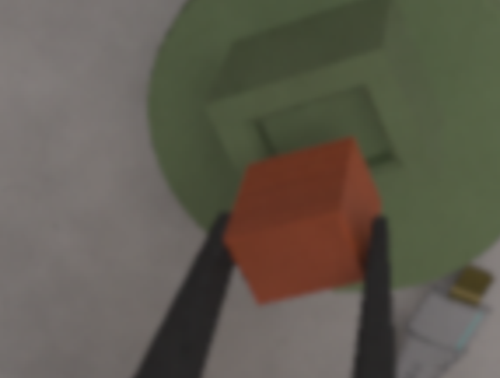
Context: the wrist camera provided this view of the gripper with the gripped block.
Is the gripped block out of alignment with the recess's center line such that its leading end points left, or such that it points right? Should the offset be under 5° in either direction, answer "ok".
ok
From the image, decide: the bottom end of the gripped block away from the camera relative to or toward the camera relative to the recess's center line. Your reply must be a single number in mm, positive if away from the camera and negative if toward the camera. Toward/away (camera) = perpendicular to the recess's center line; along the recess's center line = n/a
+2.3
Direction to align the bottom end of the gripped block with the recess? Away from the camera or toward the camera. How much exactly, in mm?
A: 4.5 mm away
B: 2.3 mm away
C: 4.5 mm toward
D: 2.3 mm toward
D
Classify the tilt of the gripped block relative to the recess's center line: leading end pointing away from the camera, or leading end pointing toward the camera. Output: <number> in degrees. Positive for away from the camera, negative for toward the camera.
0
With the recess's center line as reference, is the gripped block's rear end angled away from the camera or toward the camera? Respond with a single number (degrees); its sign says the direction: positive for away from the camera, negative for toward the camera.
0
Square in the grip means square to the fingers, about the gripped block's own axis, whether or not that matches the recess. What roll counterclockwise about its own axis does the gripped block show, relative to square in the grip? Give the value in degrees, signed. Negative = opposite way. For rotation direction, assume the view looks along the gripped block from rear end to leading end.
+18
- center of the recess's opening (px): (322, 145)
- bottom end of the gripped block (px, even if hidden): (315, 180)
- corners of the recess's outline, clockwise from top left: (251, 125), (361, 91), (394, 164), (286, 195)
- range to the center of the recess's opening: 20.0 cm
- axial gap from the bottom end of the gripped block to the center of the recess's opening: 9.0 mm
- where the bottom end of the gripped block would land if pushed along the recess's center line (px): (321, 155)
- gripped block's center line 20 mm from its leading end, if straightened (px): (300, 245)
